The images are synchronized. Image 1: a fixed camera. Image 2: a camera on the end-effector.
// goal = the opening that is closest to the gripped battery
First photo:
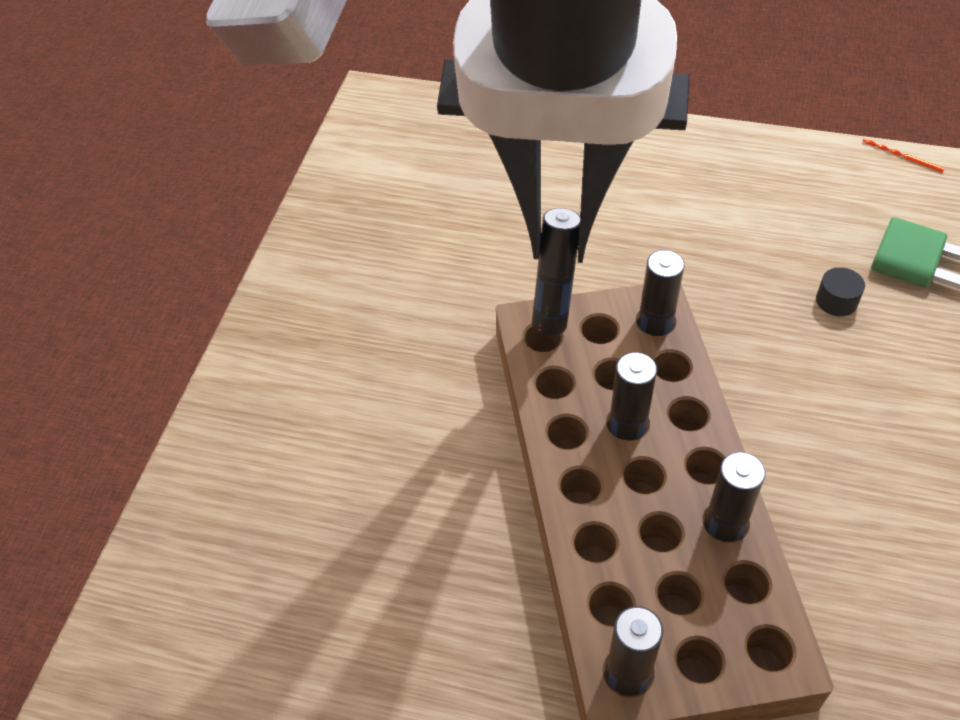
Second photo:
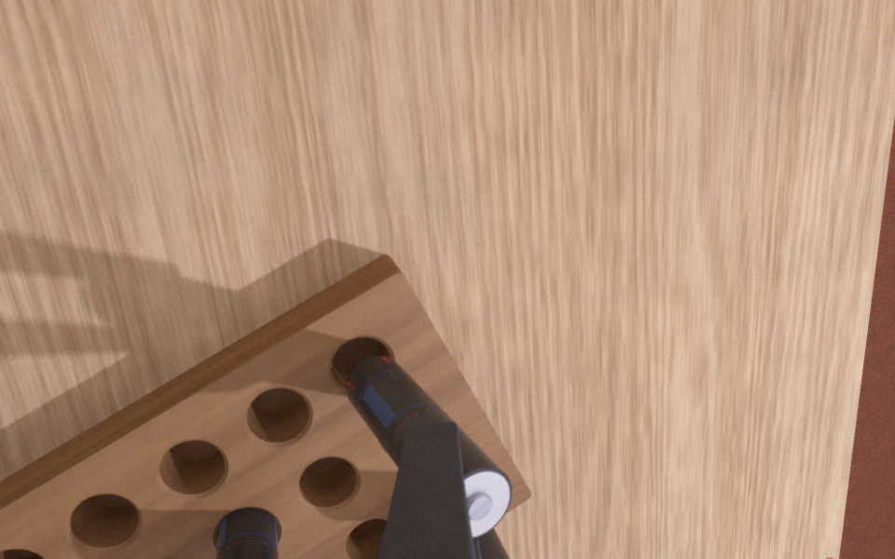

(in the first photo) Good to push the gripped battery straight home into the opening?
No. Tilt the gripped battery's rear end 3.6 degrees to the left and 10.4 degrees nearer to the camera, pivoting on its tip. Shift the gripped battery 3.1 mm to the left and 1.8 mm nearer to the camera. Then guide it straight in.

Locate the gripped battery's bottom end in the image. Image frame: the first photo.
(549, 324)

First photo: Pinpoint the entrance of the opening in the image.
(542, 336)

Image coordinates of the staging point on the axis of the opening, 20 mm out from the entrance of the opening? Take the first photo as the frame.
(543, 311)

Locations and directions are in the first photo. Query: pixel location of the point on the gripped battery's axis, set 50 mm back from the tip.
(559, 244)

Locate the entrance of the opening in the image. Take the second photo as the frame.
(362, 366)

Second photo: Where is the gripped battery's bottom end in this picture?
(374, 383)

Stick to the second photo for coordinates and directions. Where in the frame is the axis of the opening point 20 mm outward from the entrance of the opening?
(372, 395)

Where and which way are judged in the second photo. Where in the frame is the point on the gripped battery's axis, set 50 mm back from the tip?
(447, 469)

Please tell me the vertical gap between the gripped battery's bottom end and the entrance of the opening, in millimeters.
7.6 mm

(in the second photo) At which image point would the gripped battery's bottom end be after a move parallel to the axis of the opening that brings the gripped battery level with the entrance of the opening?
(370, 372)

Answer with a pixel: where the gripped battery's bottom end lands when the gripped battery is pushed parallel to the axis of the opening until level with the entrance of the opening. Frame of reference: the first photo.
(548, 334)

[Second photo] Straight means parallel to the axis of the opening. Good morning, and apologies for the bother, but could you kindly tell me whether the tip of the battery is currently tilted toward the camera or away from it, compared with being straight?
Toward

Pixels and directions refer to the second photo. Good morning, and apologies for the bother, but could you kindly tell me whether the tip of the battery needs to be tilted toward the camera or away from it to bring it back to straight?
Away

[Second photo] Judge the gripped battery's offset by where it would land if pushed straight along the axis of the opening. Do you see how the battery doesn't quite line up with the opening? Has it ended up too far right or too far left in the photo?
It's ended up too far right.

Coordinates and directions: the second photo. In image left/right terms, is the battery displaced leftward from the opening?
No
